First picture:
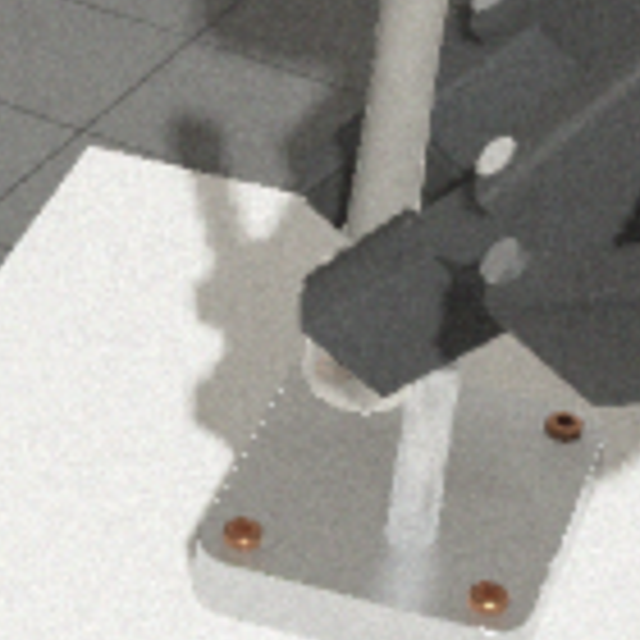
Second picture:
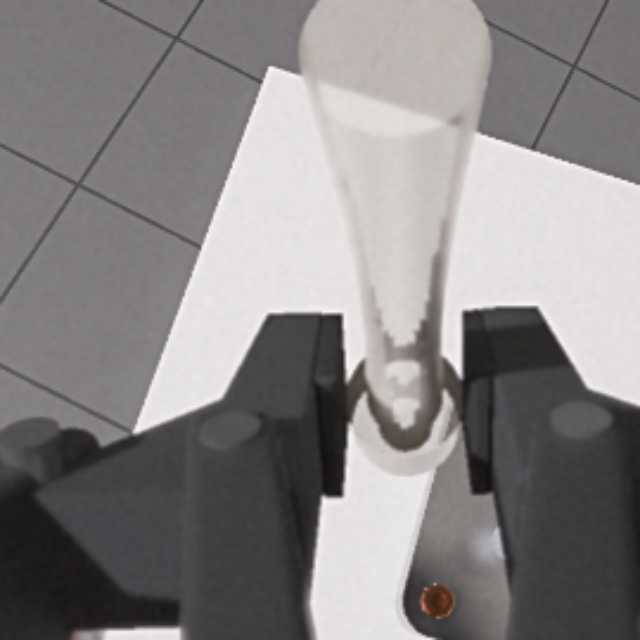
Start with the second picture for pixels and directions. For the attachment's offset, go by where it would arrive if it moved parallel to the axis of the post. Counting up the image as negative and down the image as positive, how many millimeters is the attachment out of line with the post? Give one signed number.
-9.9 mm
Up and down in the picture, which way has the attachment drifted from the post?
Up
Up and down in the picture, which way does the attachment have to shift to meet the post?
Down
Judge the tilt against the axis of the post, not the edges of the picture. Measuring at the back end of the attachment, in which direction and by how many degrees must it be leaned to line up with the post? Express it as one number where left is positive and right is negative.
-8°
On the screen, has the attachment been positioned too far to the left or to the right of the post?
It has been positioned too far to the left.
